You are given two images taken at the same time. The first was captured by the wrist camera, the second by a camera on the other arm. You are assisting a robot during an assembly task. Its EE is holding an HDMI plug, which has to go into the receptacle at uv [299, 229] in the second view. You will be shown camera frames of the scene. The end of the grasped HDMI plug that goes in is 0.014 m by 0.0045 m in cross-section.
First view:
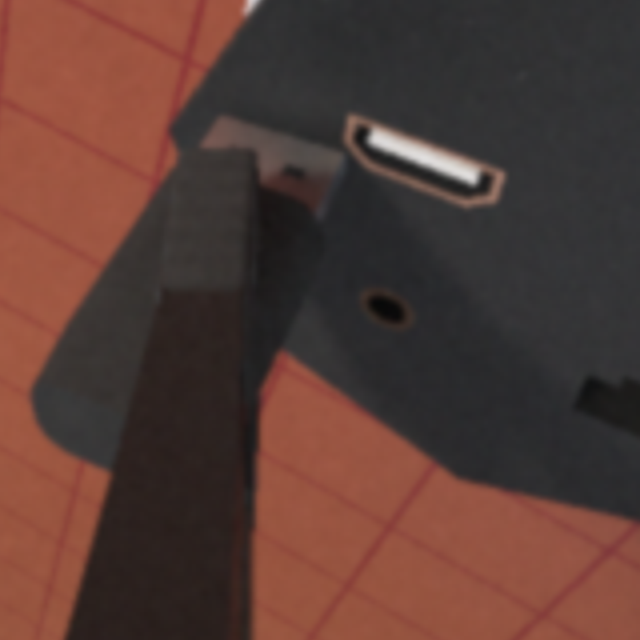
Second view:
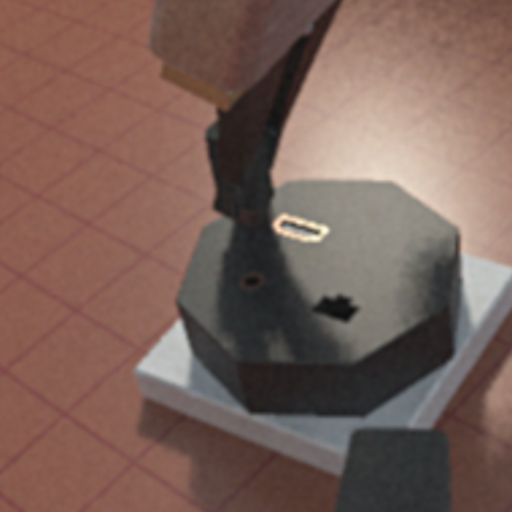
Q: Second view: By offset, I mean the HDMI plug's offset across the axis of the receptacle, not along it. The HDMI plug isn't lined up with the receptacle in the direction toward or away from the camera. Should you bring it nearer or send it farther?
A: Nearer

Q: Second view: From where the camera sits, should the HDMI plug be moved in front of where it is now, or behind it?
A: in front

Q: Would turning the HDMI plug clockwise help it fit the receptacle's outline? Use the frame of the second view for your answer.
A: Yes.

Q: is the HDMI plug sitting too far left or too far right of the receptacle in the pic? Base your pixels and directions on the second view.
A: too far left
